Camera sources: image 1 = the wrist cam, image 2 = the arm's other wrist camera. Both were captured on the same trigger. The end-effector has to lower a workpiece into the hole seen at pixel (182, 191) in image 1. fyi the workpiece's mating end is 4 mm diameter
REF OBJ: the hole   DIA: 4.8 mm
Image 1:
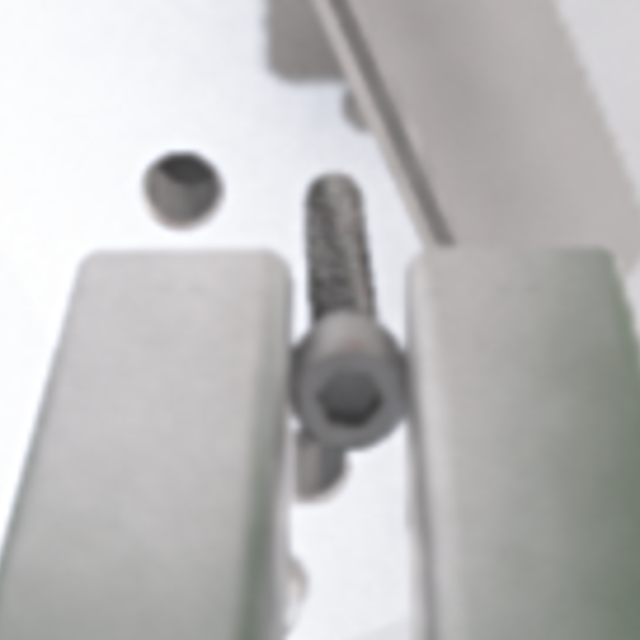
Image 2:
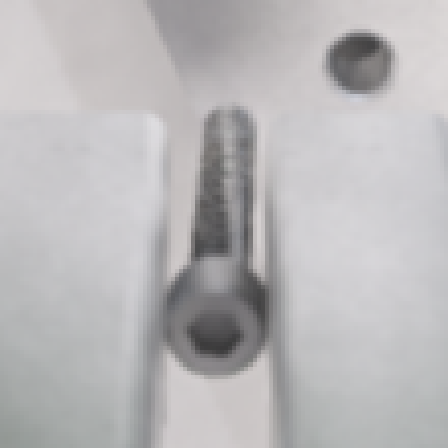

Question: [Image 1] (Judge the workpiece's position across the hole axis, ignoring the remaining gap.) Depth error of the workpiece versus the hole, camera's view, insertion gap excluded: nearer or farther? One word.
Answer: nearer
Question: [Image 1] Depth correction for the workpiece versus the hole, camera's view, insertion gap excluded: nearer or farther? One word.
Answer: farther
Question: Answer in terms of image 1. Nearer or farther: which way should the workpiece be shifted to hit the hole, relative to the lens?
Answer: Farther
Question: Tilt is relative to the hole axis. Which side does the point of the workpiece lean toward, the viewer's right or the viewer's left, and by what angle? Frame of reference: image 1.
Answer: The viewer's left, 1.9°
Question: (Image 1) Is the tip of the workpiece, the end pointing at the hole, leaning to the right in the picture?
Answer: No
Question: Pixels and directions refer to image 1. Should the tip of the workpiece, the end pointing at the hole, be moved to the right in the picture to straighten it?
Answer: Yes
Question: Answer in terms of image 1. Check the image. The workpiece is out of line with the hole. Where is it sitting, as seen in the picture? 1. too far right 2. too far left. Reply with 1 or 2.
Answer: 1
